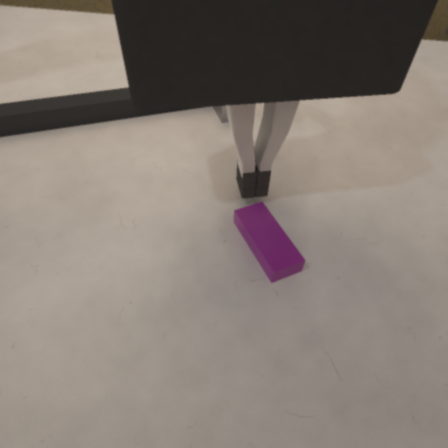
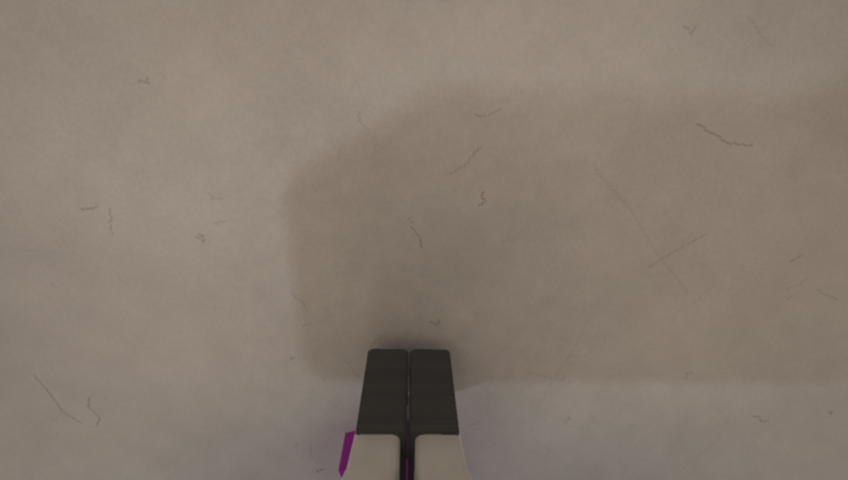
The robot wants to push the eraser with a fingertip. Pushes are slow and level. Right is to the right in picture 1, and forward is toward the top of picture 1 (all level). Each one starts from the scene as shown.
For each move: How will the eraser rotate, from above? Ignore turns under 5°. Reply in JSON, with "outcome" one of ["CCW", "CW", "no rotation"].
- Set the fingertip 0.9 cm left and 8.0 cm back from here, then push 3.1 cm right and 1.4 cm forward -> {"outcome": "CCW"}
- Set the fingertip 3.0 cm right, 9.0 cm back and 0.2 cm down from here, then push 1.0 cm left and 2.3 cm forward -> {"outcome": "no rotation"}
